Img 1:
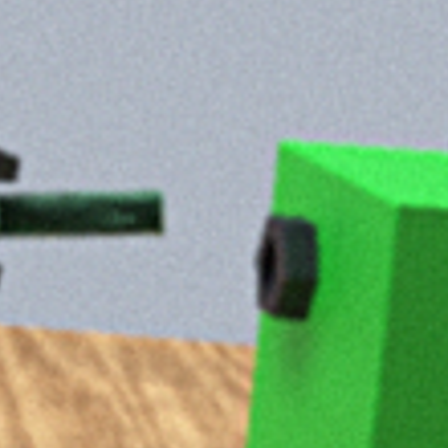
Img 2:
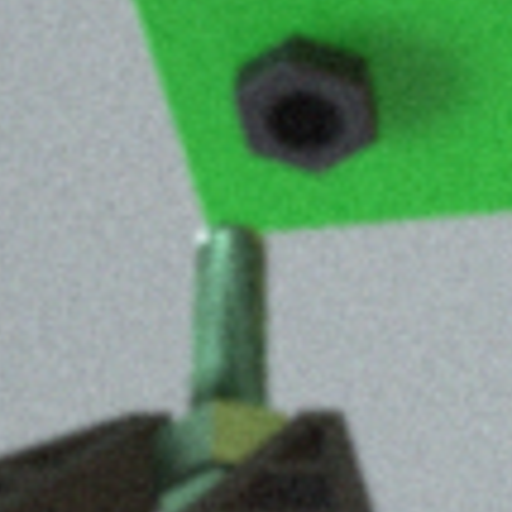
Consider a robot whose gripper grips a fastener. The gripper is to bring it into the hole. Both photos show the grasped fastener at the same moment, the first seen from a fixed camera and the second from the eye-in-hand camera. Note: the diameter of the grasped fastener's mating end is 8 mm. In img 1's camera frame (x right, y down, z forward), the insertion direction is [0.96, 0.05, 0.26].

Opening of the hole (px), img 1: (268, 266)
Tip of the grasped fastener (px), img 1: (161, 213)
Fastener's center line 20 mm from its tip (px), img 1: (36, 215)
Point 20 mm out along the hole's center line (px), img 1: (147, 258)
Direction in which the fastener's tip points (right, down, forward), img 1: [0.98, -0.03, 0.18]
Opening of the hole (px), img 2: (304, 122)
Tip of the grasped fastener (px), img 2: (232, 245)
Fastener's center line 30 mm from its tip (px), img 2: (228, 466)
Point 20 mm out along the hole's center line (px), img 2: (289, 237)
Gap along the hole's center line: 17.8 mm
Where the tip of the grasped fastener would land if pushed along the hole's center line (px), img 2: (250, 143)
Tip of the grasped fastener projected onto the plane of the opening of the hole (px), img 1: (269, 220)
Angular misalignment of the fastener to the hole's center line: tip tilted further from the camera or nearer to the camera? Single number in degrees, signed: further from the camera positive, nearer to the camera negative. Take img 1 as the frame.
-4
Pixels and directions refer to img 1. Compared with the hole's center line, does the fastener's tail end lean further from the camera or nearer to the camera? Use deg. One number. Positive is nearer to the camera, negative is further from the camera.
-4
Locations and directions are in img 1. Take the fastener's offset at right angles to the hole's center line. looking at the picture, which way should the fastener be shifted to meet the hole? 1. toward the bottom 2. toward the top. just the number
1
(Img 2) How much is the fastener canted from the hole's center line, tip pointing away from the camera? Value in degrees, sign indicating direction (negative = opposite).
-2
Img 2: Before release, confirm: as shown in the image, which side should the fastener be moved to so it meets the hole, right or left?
Right
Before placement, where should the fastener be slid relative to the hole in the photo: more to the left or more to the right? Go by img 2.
It should be slid more to the right.
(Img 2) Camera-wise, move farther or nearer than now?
Nearer
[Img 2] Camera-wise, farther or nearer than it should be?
Farther
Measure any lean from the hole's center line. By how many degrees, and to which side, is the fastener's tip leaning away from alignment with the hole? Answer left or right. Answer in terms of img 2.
6 degrees, left
